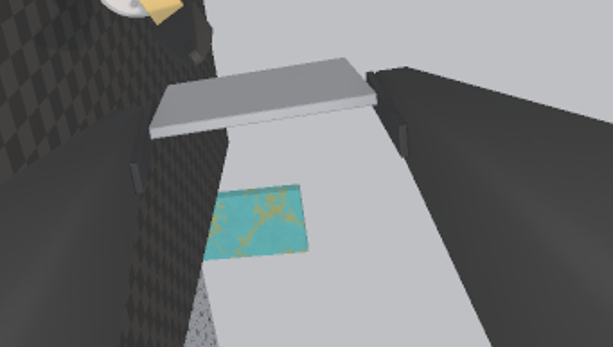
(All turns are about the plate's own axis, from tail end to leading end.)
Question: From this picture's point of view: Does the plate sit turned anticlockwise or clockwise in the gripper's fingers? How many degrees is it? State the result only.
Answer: 0°
